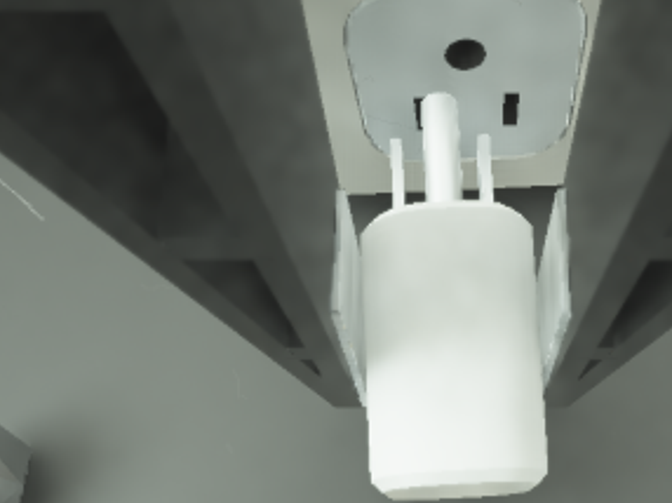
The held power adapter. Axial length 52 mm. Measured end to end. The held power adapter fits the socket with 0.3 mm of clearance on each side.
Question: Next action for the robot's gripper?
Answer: Swing the held power adapter's tail end 5° nearer to the camera, pivoting on its tip. Turn it 2° anticlockwise, as seen from its tail end. Shift the held power adapter 4 mm to the right and 3 mm nearer to the camera. Then guide it straight in.
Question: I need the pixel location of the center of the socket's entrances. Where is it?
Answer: (466, 87)
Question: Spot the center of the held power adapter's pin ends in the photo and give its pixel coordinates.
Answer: (439, 126)
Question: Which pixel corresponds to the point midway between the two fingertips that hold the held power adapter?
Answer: (451, 359)
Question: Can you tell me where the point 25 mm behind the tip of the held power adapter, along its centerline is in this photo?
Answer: (449, 299)
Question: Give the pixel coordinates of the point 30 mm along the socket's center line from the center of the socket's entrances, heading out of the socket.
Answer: (472, 290)
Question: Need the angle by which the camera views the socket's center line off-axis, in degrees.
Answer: 51
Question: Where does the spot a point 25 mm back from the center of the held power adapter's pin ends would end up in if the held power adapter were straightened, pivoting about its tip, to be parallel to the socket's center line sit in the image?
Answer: (443, 292)
